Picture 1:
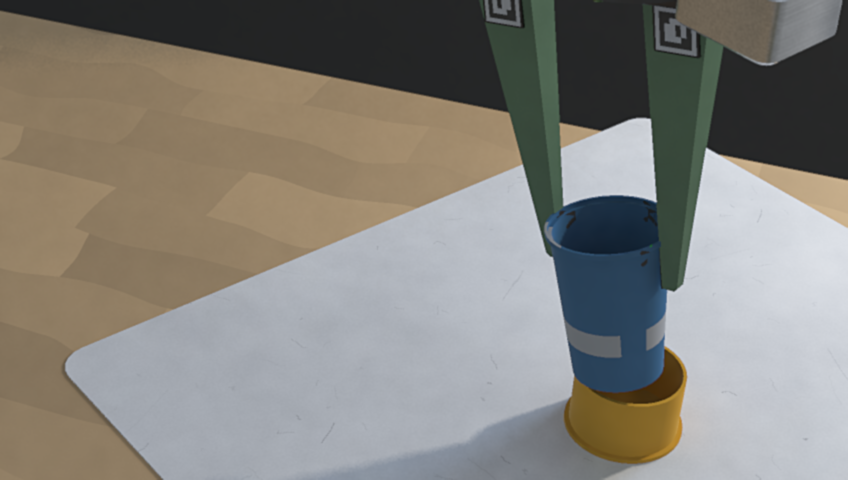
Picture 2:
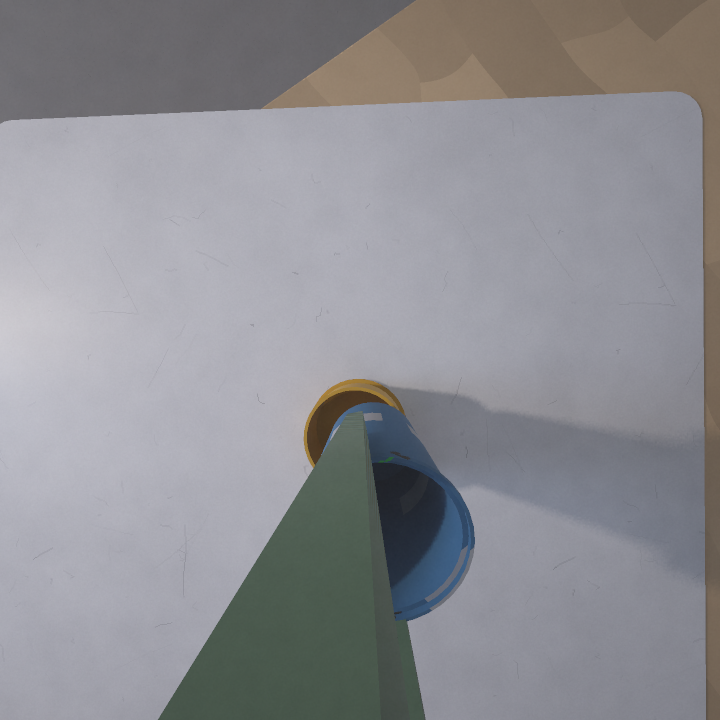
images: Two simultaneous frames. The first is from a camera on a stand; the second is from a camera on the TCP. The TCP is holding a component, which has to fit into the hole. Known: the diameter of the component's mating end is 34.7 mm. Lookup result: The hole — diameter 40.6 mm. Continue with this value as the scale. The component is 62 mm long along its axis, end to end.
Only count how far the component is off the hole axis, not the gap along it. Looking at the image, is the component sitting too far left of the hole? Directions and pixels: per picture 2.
No
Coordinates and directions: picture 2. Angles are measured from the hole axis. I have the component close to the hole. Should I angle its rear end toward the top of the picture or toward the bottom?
Top
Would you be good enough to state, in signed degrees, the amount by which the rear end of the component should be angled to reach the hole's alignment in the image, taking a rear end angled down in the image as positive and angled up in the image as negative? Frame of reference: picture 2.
-11.1°
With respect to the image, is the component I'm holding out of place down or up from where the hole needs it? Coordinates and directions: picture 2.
down
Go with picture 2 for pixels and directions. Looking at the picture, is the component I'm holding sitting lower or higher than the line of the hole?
lower
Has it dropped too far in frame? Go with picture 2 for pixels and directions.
Yes
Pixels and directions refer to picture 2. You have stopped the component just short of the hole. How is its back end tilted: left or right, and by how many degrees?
Right, 2.7°
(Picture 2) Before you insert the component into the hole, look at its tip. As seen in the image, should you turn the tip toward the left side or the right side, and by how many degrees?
The right side, 2.7 degrees
